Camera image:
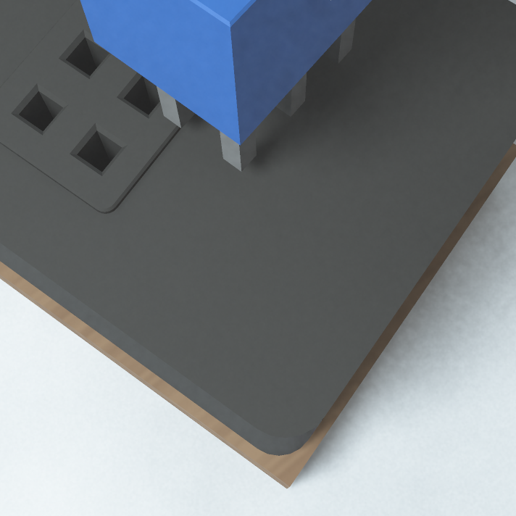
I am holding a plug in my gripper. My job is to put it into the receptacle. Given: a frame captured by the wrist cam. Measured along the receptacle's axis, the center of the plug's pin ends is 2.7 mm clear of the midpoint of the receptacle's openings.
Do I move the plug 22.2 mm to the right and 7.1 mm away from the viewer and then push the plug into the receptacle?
Not yet. That move goes the wrong way. Swing the plug's top 4° toward the viewer, pivoting on its tip. Roll it 3° anticlockwise, as seen from its top. Shift the plug 22.2 mm to the left and 7.1 mm away from the viewer. Then push it straight in.
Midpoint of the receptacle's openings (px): (115, 73)
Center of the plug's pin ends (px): (258, 82)
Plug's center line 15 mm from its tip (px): (256, 22)
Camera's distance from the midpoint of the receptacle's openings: 14.1 cm
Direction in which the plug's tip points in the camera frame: [0.03, 0.34, 0.94]
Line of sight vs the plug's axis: 33°
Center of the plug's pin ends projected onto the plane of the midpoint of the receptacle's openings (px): (258, 90)
